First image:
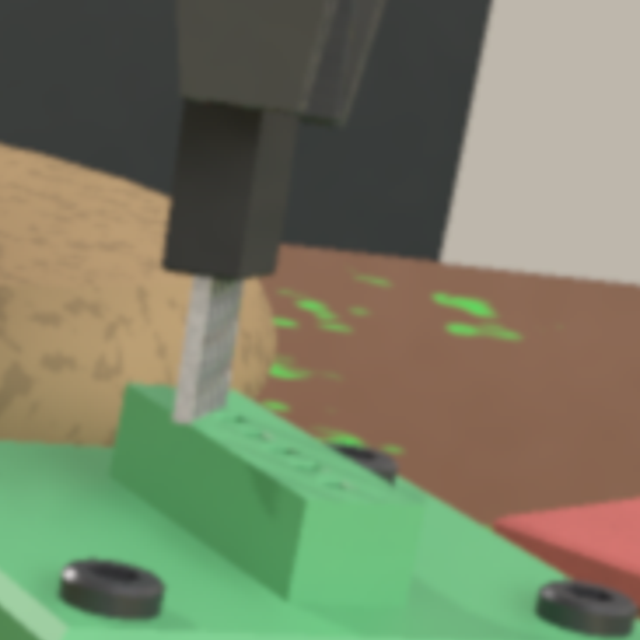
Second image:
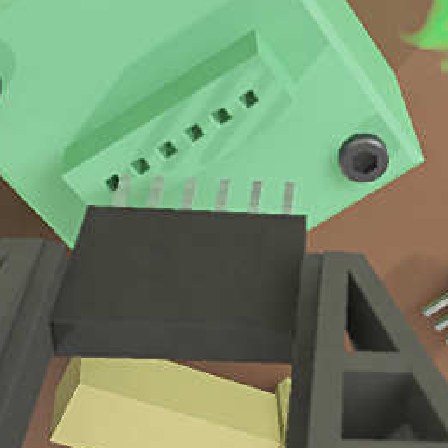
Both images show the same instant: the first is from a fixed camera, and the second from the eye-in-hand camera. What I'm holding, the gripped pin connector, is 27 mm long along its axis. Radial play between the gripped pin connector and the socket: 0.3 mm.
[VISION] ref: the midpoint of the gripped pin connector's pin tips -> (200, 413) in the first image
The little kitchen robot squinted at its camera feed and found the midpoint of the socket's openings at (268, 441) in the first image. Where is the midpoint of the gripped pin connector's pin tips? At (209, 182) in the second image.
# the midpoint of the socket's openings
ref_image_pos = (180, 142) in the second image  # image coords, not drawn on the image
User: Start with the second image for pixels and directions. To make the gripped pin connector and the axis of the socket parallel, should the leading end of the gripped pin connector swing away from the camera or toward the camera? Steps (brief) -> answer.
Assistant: Leading end at (209, 182)
20 mm back along its center line: (185, 295)
If it were straight, that would be at (214, 286)
The difference has a component of 9.5 px away from the camera
At about 8.62 px/mm, that's 9.5 / 8.62 = 1.1 mm
Its back end leans asin(1.1 / 20) = 3° that way, so its leading end points toward the camera
So: Away

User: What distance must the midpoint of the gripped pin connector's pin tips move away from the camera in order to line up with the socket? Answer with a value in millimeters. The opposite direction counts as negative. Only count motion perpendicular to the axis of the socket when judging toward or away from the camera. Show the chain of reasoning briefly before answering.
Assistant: The second image: leading end at (209, 182), socket at (180, 142)
The first image: leading end at (200, 413), socket at (268, 441)
Let g be the gap along the axis, d the offset away from the second image's camera, and s the offset to the right in the second image
s ≈ 2.8 mm
In the second image it looks 4.2 mm out along the axis: 0.47 g + 0.88 d - 0.02 s = 4.2
In the first image it looks 0.9 mm out along the axis: 0.98 g + 0.02 d - 0.22 s = 0.9
Solving: g = 1.5 mm, d = 4.1 mm
So: -4.1

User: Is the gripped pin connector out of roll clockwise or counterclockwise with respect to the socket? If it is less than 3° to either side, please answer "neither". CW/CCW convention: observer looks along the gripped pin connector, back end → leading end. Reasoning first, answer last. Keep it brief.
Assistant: Across its leading end, its midline runs from (122, 178) to (294, 186)
Matched to the socket, that would run from (140, 218) to (280, 144)
So it's rolled about 34° clockwise
So: Clockwise

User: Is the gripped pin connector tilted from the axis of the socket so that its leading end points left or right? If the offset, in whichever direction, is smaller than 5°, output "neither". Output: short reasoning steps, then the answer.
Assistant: Leading end at (209, 182)
20 mm back along its center line: (185, 295)
If it were straight, that would be at (214, 286)
The difference has a component of 29.4 px left
At about 10.68 px/mm, that's 29.4 / 10.68 = 2.8 mm
Its back end leans asin(2.8 / 20) = 8° that way, so its leading end points right
So: Right
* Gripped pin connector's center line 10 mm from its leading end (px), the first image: (224, 247)
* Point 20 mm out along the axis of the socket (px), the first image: (330, 117)
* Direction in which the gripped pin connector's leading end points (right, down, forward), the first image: [-0.14, 0.98, 0.12]
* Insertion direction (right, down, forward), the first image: [-0.16, 0.95, 0.26]
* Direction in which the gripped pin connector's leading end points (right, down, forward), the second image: [-0.05, -0.61, 0.79]
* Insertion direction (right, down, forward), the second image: [-0.19, -0.57, 0.80]
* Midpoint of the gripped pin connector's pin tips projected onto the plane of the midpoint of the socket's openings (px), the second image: (208, 175)
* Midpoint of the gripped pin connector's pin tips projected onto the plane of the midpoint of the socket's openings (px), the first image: (196, 437)
